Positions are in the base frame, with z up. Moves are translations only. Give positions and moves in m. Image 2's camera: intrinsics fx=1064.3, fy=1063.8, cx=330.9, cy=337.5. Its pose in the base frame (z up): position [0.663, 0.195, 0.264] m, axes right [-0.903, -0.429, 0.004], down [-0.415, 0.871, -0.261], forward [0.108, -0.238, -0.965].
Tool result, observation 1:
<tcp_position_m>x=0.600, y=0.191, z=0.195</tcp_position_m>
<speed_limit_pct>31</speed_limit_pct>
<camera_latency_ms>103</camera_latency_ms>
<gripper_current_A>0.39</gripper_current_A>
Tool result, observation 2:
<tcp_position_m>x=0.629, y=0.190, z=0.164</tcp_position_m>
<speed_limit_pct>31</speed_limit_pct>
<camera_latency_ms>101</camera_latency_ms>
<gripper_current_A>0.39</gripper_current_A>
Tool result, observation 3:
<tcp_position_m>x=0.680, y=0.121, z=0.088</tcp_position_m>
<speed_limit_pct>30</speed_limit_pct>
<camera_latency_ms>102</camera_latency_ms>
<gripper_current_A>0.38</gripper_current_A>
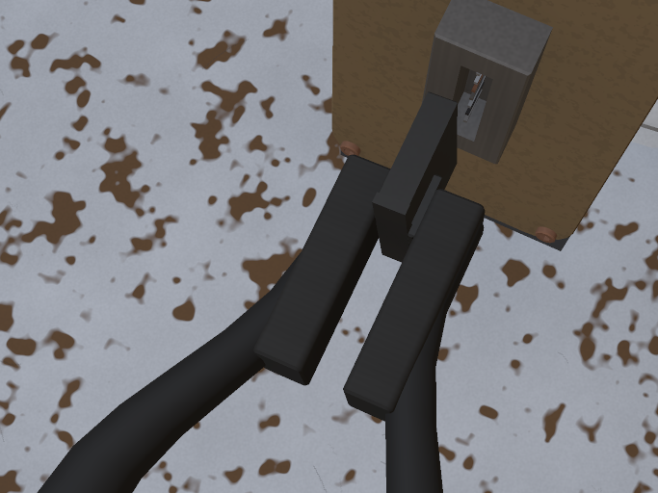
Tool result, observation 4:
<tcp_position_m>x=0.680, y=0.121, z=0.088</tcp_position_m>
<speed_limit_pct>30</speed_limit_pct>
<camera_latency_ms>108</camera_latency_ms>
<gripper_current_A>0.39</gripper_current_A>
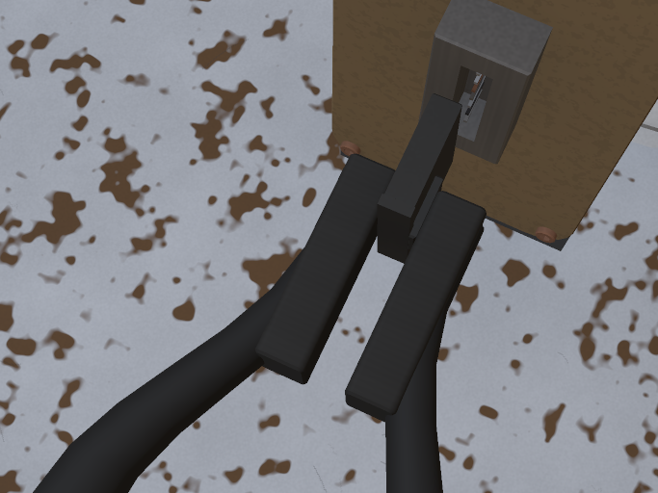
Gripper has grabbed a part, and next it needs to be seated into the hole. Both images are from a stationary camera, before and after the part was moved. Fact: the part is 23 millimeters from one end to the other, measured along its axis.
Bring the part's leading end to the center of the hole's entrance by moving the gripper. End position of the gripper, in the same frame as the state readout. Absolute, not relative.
x=0.678, y=0.114, z=0.086
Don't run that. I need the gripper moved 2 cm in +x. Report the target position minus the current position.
x=0.020, y=0.000, z=0.000
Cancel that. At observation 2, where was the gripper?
x=0.629, y=0.190, z=0.164
